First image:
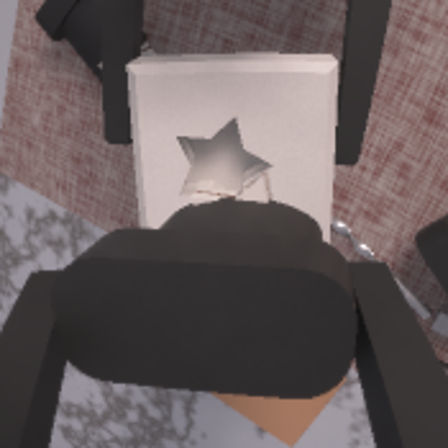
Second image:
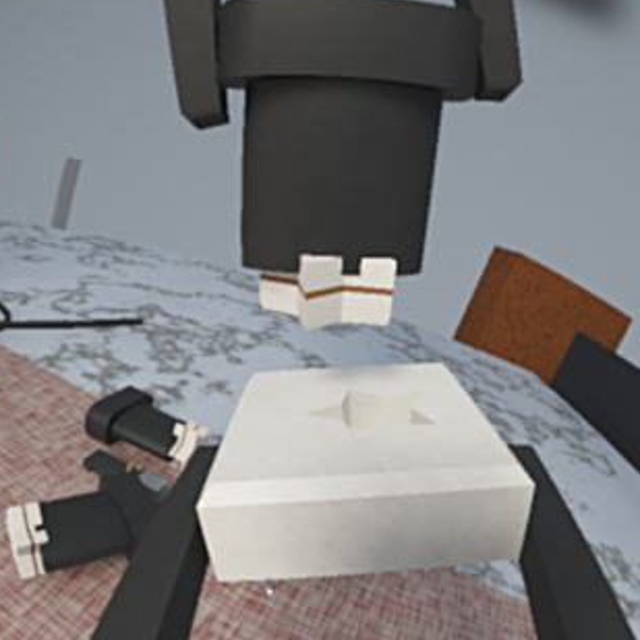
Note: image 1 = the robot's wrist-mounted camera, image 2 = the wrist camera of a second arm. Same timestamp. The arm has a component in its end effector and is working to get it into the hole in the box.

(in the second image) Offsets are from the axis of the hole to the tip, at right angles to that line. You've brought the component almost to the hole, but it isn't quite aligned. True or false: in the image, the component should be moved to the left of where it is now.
False
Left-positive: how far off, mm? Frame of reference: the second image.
7.3 mm
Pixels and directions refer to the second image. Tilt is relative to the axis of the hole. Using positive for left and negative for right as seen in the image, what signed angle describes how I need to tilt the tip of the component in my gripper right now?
-6°
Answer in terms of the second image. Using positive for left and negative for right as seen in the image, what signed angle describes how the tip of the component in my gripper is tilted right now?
6°
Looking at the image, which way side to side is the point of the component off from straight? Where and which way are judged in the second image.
Left
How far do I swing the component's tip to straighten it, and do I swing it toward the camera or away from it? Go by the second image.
8°, toward the camera
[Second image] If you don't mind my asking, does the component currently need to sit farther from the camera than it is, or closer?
closer
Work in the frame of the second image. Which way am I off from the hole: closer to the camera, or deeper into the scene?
Deeper into the scene.
